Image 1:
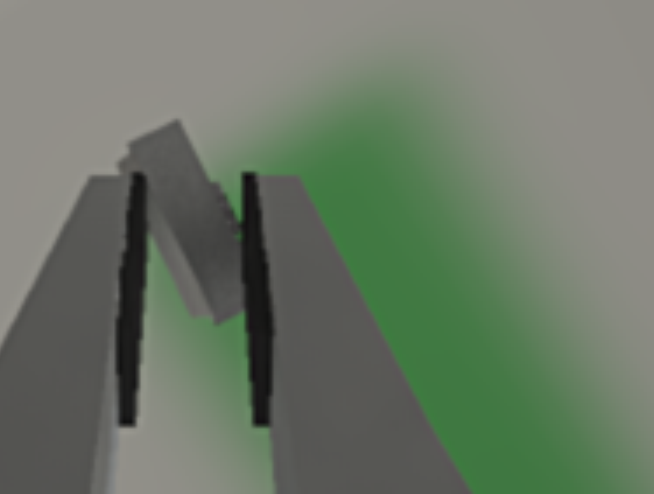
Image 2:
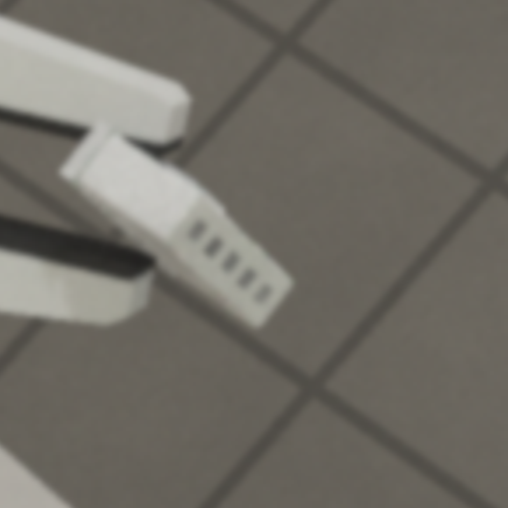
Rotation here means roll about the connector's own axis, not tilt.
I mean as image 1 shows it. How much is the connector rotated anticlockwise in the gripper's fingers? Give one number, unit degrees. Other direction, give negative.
27
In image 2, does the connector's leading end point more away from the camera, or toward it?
Toward
